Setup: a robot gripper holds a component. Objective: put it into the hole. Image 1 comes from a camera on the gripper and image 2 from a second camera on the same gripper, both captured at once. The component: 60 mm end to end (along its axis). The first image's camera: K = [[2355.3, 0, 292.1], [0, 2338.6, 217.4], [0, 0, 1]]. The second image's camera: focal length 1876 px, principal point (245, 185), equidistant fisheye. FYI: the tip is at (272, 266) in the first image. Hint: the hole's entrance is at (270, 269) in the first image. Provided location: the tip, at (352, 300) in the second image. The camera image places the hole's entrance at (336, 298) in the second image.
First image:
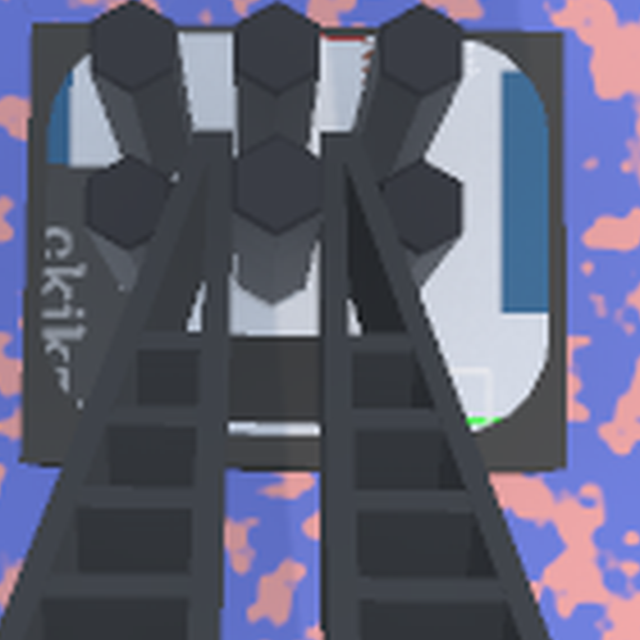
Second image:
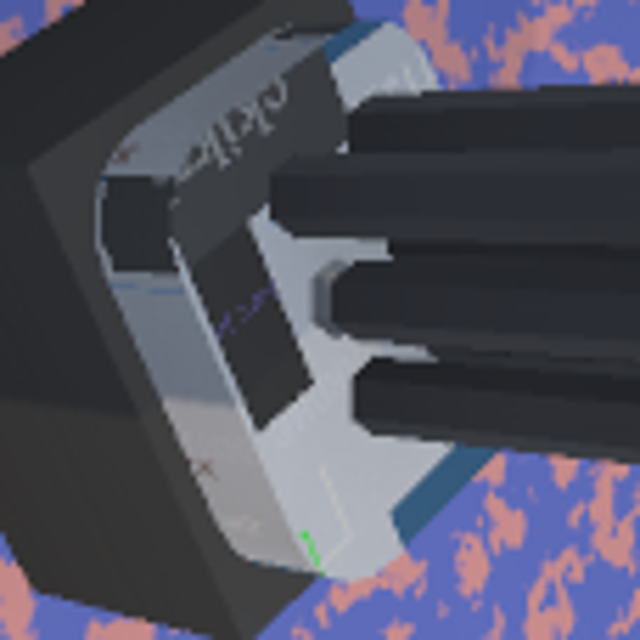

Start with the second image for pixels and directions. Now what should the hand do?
It's lined up and straight, so push it straight in.
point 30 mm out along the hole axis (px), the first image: (273, 234)
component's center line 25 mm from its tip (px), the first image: (273, 238)
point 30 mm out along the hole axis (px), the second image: (583, 311)
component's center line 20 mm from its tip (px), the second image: (512, 308)
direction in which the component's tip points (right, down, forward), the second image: [-0.68, 0.00, 0.73]
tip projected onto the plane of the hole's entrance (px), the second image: (337, 299)
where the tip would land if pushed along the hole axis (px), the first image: (271, 268)
